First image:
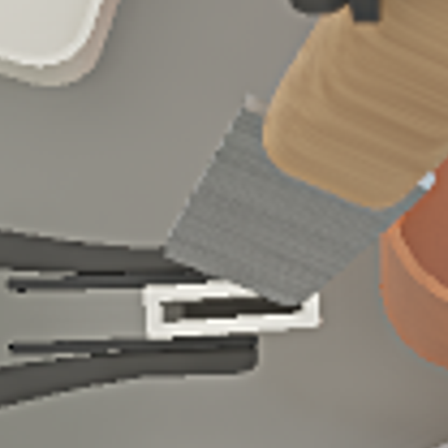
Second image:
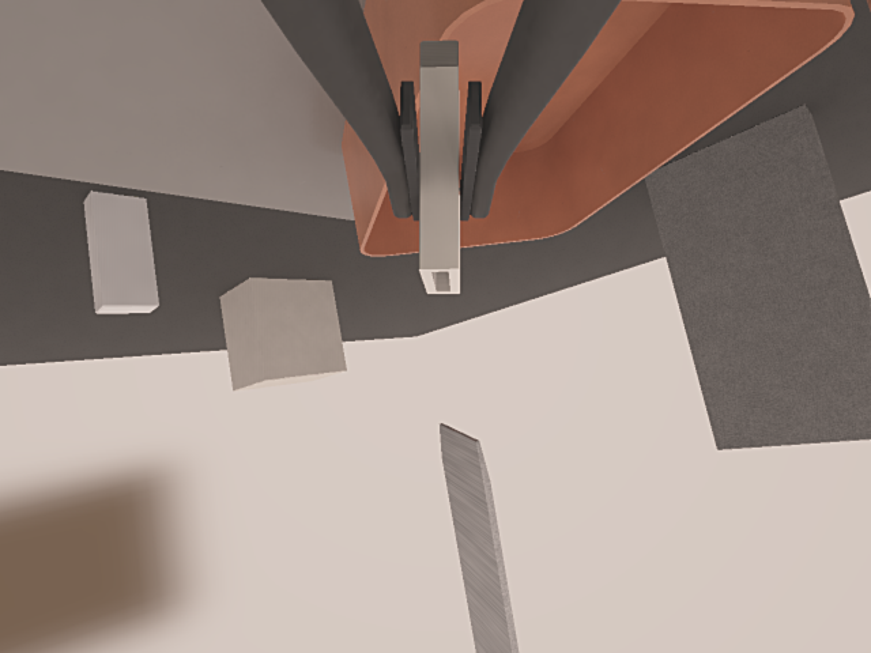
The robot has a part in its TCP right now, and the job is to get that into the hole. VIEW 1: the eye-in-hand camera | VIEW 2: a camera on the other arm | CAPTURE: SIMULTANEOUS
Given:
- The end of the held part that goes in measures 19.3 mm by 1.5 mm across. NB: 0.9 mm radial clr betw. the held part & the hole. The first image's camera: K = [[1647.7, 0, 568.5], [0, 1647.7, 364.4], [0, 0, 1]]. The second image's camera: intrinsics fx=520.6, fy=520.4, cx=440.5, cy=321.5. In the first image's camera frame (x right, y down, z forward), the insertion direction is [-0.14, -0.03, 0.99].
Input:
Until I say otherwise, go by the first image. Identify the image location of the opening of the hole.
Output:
(232, 306)
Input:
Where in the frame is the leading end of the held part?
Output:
(229, 279)
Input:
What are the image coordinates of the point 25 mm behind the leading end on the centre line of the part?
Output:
(263, 237)
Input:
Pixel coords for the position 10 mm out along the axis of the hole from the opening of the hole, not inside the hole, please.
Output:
(228, 306)
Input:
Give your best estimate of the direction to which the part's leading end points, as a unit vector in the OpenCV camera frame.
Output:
[-0.35, 0.15, 0.92]
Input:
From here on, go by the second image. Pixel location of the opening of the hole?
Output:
(441, 282)
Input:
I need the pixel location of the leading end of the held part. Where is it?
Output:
(457, 431)
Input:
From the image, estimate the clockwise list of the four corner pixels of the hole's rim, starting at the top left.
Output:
(431, 271), (448, 271), (450, 292), (436, 292)
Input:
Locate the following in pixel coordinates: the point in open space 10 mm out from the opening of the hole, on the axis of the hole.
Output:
(442, 329)
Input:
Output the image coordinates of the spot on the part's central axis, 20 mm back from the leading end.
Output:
(473, 523)
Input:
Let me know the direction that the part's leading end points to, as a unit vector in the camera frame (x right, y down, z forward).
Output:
[-0.17, -0.98, -0.10]
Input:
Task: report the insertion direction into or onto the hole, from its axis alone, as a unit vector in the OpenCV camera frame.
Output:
[0.00, -0.99, 0.13]
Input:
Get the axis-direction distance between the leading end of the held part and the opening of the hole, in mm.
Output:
30.9
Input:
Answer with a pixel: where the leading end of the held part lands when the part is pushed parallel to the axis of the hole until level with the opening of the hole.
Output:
(457, 284)
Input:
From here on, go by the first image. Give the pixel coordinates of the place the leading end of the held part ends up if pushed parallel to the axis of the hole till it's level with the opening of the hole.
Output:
(241, 285)
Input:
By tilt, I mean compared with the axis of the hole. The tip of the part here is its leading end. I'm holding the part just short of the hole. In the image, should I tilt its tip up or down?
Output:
Up
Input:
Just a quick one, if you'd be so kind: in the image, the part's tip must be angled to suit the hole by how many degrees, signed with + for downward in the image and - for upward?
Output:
-10°
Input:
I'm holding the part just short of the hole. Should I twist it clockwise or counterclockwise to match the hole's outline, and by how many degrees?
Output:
Counterclockwise, 26 degrees.
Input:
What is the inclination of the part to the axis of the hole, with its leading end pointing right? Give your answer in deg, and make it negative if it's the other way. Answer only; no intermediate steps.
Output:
-12
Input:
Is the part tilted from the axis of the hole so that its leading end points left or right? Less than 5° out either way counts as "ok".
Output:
Left
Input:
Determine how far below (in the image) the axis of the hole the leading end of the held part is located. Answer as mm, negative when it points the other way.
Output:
-3.3
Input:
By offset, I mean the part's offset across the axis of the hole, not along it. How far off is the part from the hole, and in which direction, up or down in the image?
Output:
3.3 mm up
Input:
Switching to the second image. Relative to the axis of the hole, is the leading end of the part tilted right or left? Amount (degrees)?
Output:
9° left
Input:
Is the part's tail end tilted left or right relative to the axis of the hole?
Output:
Right
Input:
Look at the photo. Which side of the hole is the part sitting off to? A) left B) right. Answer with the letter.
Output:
B
